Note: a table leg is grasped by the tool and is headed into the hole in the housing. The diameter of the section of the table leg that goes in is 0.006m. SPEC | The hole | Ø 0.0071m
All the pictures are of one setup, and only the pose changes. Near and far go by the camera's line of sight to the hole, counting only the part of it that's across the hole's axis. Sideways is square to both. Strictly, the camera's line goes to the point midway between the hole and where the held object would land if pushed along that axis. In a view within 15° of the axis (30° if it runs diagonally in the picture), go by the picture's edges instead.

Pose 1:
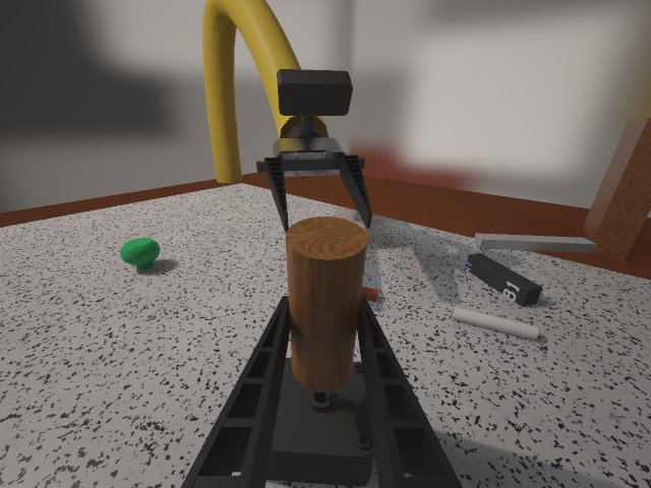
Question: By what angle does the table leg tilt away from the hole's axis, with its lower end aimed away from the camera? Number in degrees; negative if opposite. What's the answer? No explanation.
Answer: 9

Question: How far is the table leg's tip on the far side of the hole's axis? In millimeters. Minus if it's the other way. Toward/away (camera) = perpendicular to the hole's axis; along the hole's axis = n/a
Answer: 0
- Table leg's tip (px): (321, 387)

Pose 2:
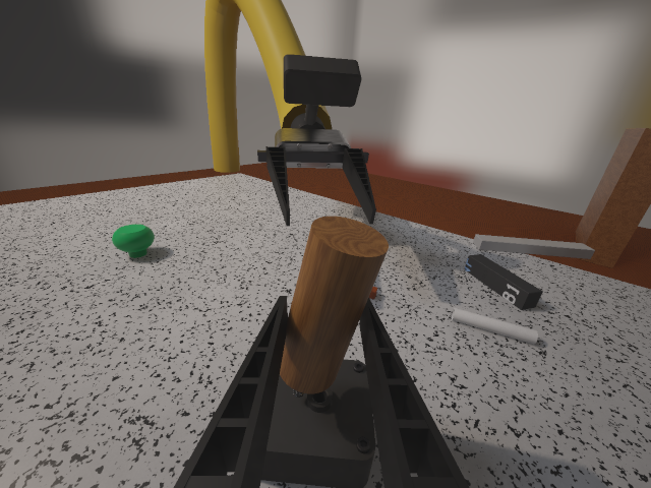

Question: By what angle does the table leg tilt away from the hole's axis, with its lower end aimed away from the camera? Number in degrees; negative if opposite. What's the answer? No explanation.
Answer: 4
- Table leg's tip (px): (298, 391)

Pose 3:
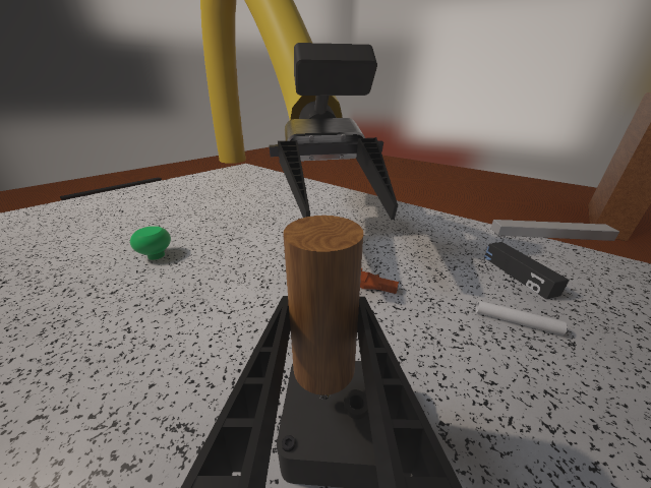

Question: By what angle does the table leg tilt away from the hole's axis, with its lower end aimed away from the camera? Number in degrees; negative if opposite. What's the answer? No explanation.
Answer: 0
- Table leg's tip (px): (324, 394)

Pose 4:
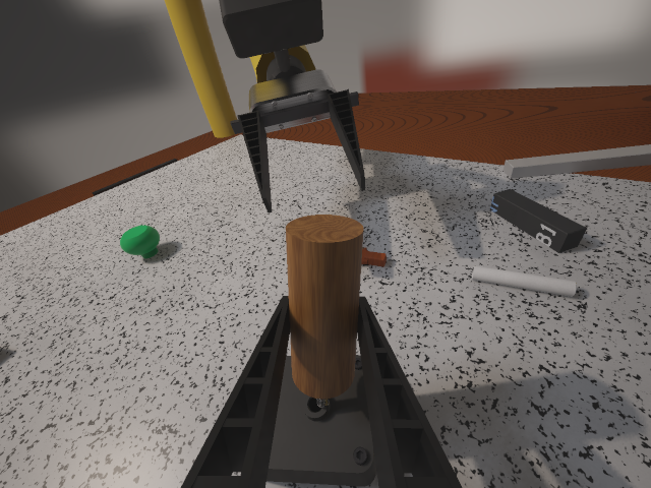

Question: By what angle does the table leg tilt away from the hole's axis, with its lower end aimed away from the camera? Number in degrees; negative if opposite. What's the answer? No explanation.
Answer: -9

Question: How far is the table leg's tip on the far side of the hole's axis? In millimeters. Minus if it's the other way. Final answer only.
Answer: -2
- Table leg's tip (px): (323, 402)

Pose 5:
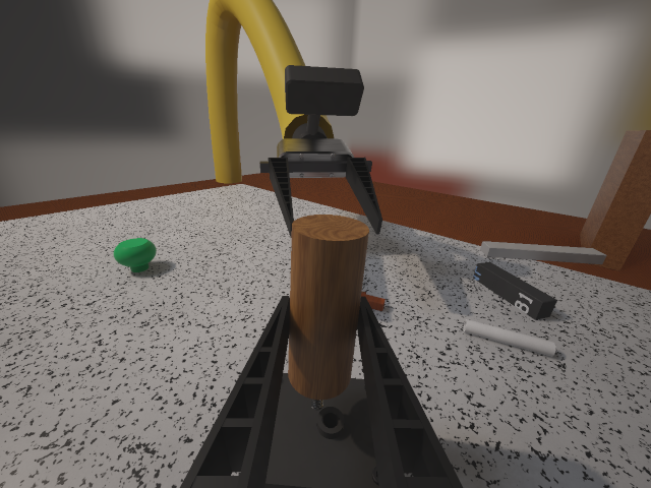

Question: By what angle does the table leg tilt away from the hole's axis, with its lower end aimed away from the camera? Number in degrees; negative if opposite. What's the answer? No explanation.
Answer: -1

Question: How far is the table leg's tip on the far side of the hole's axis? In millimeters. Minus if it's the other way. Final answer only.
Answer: 4
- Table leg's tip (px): (317, 404)

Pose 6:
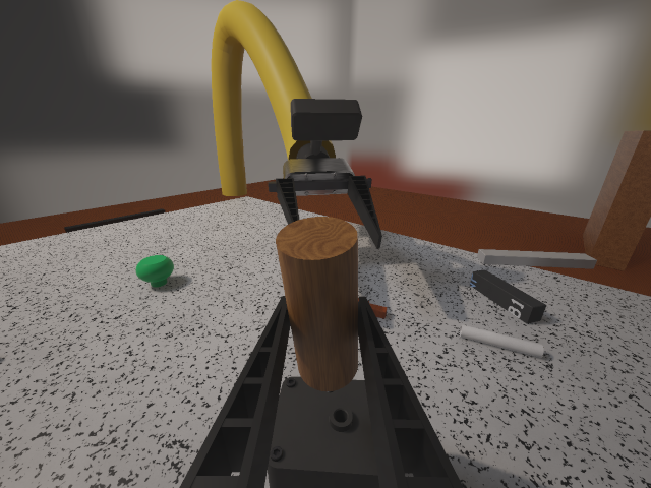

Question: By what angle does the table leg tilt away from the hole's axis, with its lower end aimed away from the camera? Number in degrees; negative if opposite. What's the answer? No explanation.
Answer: 11

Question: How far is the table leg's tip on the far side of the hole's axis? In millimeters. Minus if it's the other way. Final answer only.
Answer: -2
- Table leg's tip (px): (330, 387)

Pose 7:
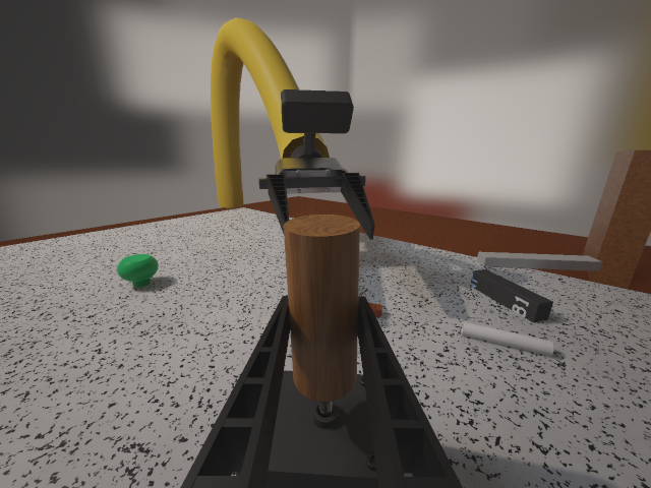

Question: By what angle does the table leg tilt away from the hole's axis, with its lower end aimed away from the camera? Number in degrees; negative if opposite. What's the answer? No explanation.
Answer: 2

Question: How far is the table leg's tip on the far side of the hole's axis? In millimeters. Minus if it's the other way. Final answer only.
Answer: 0
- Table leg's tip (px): (325, 409)

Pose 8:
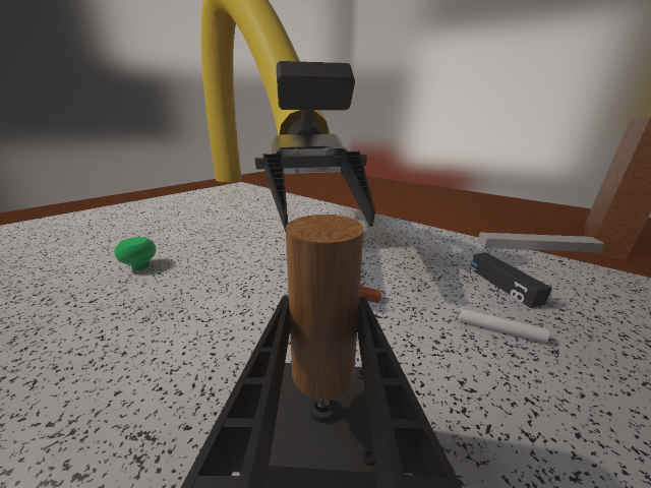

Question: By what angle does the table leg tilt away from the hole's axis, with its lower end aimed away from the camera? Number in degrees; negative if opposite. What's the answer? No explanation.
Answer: 0

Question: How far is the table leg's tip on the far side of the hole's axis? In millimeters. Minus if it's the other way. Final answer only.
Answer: 0
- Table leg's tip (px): (323, 402)
